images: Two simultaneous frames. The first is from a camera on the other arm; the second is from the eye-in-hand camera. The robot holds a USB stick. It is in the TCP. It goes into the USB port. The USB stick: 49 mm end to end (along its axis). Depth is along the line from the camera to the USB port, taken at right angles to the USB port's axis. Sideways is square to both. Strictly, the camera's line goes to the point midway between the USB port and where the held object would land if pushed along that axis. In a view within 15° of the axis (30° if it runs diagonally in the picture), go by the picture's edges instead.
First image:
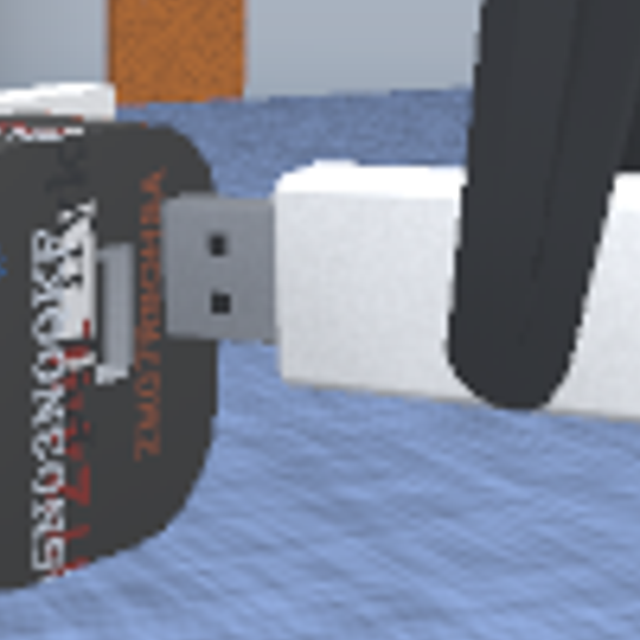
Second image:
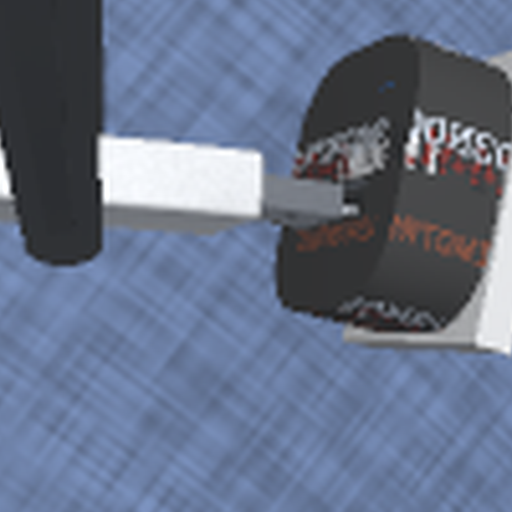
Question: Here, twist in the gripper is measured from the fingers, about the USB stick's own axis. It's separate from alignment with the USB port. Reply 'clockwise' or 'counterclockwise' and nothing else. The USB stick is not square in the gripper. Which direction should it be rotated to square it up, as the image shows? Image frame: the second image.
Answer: counterclockwise

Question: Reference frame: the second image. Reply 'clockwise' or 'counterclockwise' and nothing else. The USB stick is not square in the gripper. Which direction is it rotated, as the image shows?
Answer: clockwise

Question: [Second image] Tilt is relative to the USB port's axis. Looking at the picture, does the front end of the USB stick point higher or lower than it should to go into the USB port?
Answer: higher

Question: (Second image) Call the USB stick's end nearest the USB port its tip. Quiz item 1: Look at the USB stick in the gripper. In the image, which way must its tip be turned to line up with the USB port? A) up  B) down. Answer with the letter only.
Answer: B

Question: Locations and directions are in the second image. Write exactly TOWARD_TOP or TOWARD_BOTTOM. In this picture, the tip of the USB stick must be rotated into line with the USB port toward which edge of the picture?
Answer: TOWARD_BOTTOM

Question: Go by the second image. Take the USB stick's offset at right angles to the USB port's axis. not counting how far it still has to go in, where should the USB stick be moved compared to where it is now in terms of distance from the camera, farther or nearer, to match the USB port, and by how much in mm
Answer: farther, 5.2 mm

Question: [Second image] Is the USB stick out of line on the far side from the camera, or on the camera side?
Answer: On the camera side, 5.2 mm.

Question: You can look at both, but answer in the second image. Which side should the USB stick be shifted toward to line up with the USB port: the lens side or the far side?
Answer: the far side

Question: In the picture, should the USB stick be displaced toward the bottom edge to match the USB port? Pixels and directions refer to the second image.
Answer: No

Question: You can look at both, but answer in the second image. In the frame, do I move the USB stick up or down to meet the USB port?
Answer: up
